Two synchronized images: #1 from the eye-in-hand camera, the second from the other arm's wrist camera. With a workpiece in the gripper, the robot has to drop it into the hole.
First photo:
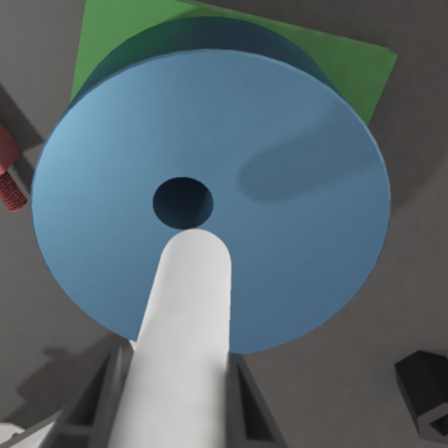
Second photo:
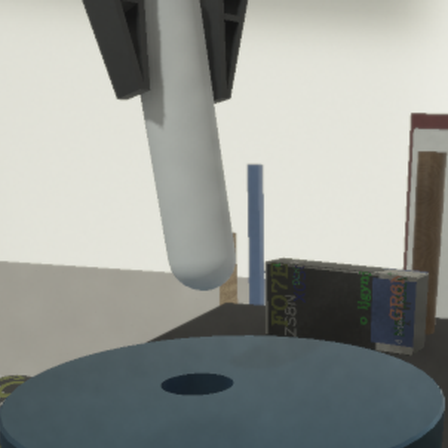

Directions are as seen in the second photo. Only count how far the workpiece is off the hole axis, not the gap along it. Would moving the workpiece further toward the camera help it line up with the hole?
Yes
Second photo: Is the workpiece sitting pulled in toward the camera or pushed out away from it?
Pushed out away from the camera, 4 mm.
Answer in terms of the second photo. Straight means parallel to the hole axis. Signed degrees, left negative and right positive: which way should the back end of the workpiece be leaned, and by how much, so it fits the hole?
+7°
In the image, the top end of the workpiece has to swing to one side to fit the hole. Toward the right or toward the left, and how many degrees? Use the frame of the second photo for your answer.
Toward the right, 7°
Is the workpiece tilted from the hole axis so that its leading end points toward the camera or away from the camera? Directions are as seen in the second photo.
Toward
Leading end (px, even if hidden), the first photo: [198, 247]
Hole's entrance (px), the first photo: [182, 203]
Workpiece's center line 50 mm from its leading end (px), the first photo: [178, 377]
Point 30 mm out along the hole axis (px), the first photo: [179, 258]
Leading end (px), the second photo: [207, 289]
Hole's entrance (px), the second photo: [197, 383]
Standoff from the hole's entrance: 27 mm
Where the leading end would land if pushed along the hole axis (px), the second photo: [210, 378]
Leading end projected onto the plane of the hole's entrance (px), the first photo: [198, 199]
